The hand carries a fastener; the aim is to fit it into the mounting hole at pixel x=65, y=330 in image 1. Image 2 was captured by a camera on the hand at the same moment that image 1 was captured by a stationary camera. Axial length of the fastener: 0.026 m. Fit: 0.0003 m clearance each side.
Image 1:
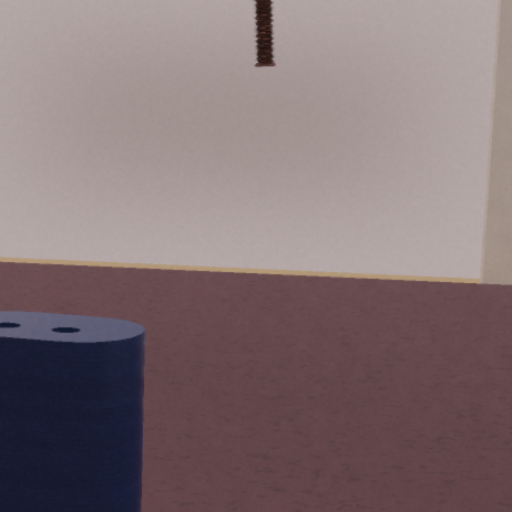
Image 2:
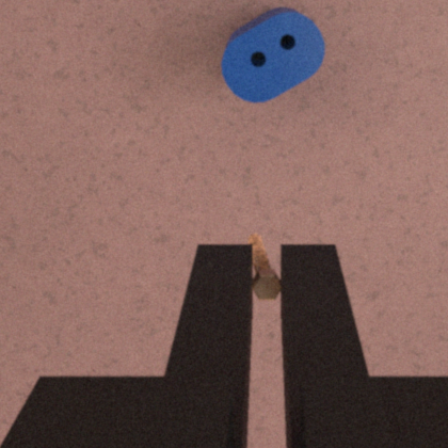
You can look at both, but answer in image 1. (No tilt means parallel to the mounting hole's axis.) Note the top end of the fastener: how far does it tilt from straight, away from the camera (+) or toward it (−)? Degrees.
3°
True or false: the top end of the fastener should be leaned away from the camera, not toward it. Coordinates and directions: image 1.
False
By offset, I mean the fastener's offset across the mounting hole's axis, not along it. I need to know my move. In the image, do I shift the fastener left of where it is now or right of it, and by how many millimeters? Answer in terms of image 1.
Left of it, 25.0 mm
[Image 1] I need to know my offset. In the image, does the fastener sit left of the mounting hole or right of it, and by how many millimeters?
Right of it, 25.0 mm
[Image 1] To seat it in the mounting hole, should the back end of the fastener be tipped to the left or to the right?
right
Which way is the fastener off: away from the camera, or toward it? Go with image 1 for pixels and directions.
away
